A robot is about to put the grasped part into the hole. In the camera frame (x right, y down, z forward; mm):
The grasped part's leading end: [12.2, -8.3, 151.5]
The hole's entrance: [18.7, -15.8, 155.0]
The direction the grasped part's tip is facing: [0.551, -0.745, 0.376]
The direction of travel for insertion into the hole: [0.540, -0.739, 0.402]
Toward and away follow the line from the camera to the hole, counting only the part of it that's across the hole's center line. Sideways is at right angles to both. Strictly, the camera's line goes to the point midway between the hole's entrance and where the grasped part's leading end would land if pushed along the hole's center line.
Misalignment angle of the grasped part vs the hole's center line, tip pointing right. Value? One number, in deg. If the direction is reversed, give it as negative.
0
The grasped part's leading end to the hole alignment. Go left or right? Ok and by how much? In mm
right, 0.8 mm
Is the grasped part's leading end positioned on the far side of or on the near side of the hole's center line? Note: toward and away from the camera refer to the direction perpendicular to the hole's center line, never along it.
far side
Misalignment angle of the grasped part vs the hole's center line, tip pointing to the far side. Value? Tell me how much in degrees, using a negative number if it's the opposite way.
-2
